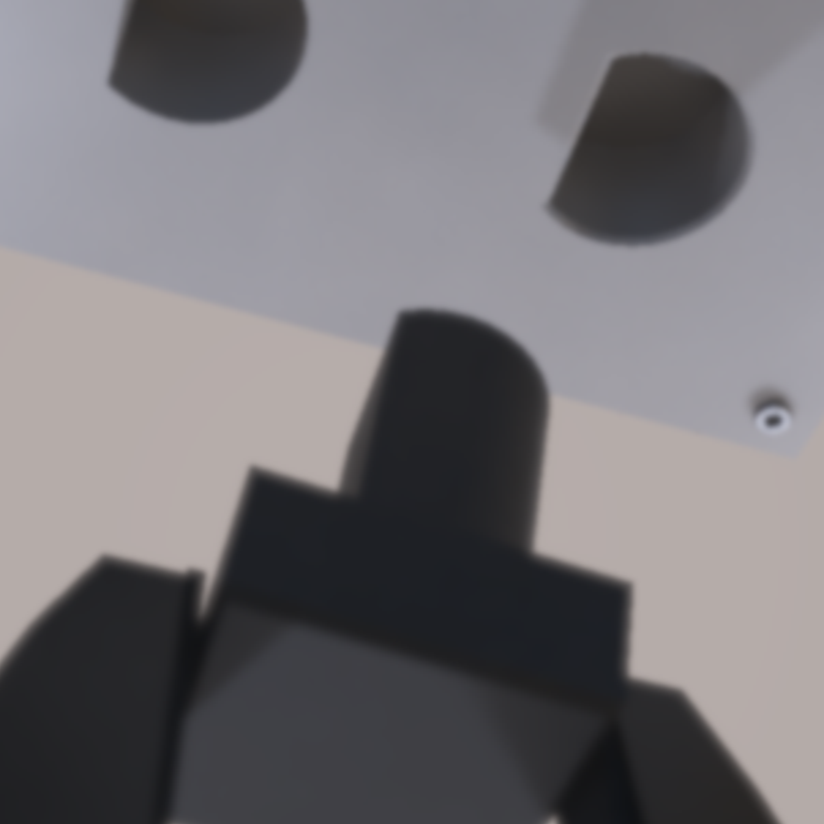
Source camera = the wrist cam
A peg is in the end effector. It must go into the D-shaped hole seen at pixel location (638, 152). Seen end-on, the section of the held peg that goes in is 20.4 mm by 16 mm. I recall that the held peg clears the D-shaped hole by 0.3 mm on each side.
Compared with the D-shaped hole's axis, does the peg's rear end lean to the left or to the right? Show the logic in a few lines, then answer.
Tip at (434, 401)
30 mm back along its center line: (387, 654)
If it were straight, that would be at (418, 662)
The difference has a component of 31.0 px to the left
At about 13.04 px/mm, that's 31.0 / 13.04 = 2.4 mm
Its rear end leans asin(2.4 / 30) = 5° that way, so its tip points to the right
Final answer: Left
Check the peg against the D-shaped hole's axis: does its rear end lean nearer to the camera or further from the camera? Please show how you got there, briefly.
If it were straight, the peg would be seen about 42° from end-on
It's seen about 41° from end-on
Its rear end leans 42 - 41 = 1° nearer to the camera, so its tip points further from the camera
Final answer: Nearer
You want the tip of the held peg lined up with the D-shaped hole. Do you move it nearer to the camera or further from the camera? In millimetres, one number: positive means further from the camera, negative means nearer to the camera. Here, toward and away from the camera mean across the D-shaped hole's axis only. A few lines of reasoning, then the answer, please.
Tip at (434, 401), D-shaped hole at (638, 152)
Gap along the axis ≈ 29.4 mm
Pushed straight in, it lands at (446, 206)
Its miss has a component of 49.5 px further from the camera
Scale that way ≈ 8.56 px/mm
Offset = 49.5 / 8.56 = 5.8 mm
Final answer: -5.8
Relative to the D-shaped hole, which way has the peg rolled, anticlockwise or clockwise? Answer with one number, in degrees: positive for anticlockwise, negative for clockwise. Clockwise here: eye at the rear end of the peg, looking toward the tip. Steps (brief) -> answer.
Across its tip, its midline runs from (348, 374) to (520, 428)
Matched to the D-shaped hole, that would run from (348, 373) to (519, 429)
So it's rolled about 1° anticlockwise
Final answer: 1
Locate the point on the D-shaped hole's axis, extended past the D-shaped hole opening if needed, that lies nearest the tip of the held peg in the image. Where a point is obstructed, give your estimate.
(652, 348)
